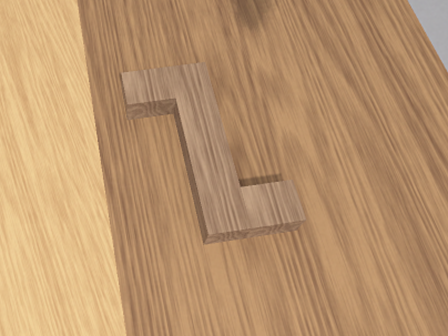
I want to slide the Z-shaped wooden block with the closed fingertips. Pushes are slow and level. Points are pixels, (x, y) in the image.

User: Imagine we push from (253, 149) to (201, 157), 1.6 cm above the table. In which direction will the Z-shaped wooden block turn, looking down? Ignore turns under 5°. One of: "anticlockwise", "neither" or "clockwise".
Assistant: clockwise
